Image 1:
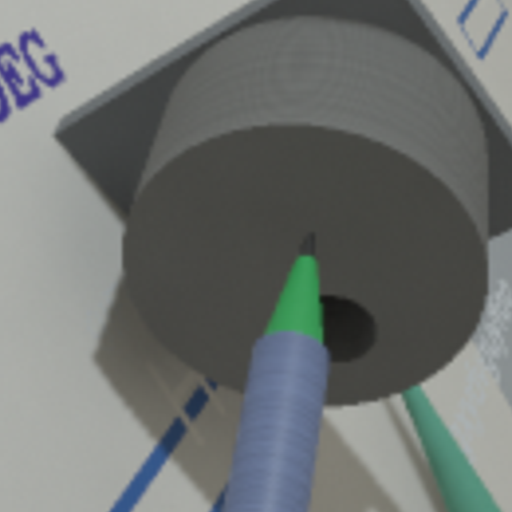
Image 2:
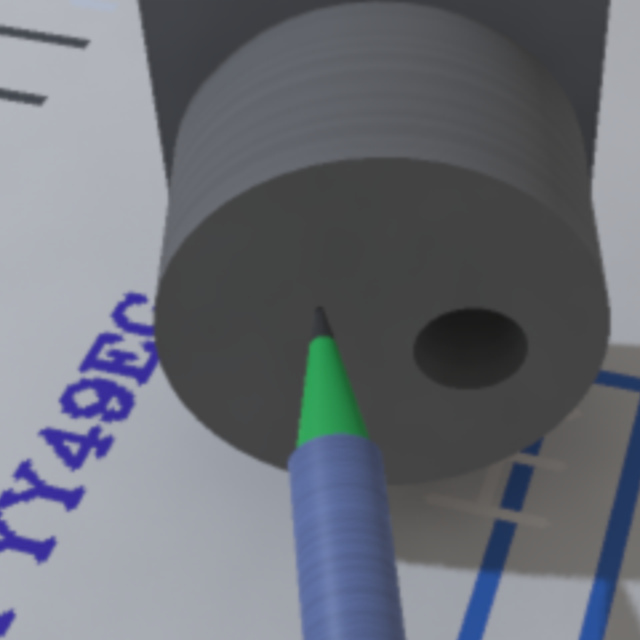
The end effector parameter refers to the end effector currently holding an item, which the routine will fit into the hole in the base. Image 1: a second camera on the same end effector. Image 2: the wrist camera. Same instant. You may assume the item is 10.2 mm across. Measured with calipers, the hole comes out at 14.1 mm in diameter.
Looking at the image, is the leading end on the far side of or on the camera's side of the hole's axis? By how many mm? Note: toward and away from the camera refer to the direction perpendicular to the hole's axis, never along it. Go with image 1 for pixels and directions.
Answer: 19.4 mm to the camera's side

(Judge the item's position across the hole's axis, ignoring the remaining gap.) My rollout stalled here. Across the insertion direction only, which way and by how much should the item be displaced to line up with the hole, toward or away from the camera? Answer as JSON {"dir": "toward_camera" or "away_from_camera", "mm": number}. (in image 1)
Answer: {"dir": "away_from_camera", "mm": 19.4}

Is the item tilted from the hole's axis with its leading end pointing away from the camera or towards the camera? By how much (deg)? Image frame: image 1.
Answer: 6.7° towards

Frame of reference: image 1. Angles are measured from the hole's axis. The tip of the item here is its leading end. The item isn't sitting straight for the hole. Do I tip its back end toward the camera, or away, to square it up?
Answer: Toward

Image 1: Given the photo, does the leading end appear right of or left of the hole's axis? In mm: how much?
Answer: 5.2 mm left

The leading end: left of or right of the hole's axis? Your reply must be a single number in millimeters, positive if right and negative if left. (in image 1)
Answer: -5.2
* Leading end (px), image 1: (310, 234)
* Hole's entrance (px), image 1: (331, 330)
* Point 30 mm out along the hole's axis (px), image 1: (310, 478)
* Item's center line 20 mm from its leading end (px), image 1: (293, 342)
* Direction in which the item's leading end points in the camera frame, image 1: [0.17, -0.74, 0.65]
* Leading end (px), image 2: (319, 309)
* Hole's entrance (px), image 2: (470, 349)
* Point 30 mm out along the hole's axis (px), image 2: (484, 544)
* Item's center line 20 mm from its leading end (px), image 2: (333, 444)
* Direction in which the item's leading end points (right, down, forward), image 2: [-0.12, -0.77, 0.62]
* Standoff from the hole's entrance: 1.7 mm
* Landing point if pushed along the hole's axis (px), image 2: (319, 299)
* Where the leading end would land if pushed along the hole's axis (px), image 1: (311, 227)

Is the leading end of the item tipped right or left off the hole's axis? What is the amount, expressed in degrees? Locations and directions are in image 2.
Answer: 5.2° left

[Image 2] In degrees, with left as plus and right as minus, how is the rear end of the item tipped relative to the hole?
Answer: -5.2°
